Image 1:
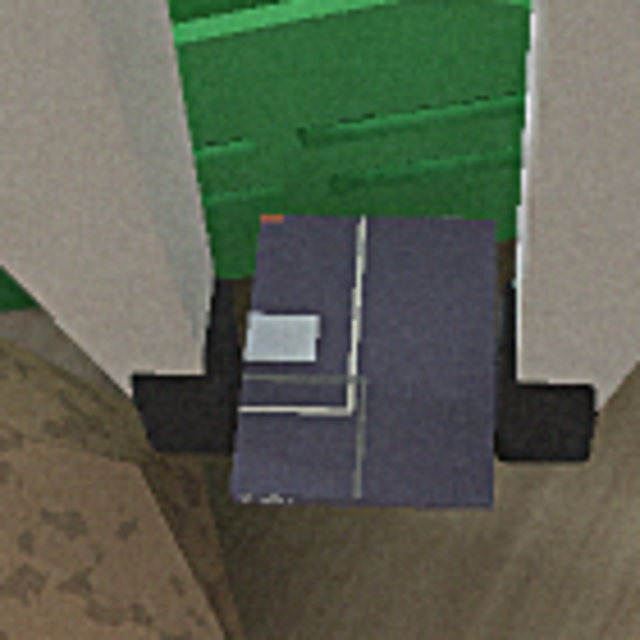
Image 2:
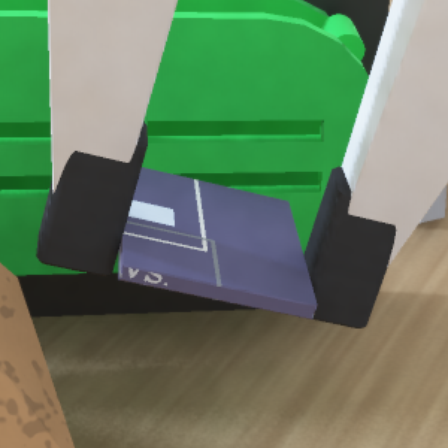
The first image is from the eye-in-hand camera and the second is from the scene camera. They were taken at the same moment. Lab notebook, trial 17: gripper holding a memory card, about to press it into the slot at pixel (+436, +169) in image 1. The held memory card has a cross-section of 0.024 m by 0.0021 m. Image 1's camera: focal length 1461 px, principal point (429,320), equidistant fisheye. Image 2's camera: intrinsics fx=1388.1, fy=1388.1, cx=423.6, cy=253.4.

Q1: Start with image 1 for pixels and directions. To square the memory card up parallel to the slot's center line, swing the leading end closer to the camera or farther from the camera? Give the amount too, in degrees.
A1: 0.0°

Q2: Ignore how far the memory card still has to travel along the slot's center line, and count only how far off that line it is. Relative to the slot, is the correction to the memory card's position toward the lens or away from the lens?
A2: Away from the lens

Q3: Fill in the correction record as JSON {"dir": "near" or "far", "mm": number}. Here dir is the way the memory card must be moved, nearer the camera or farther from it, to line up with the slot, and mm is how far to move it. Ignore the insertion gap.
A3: {"dir": "far", "mm": 1}

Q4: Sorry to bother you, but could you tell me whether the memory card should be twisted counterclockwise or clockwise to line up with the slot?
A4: Counterclockwise

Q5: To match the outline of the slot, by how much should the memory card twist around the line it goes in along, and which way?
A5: Anticlockwise, 15.2°.

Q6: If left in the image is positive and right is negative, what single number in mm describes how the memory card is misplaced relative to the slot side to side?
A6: +6 mm

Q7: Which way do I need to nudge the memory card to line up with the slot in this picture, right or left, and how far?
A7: Right, 6 mm
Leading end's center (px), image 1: (378,221)
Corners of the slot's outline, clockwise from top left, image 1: (319,177), (548,141), (555,161), (329,195)
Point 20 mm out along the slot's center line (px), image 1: (430,326)
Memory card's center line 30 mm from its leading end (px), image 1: (362,483)
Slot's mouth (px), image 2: (236,183)
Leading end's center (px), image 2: (204,188)
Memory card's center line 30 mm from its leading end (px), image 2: (219,285)
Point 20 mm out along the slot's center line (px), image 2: (247,241)
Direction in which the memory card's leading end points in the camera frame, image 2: [-0.20, -0.44, 0.88]
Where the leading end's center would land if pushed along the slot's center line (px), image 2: (201,165)
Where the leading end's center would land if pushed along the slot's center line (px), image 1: (382,159)
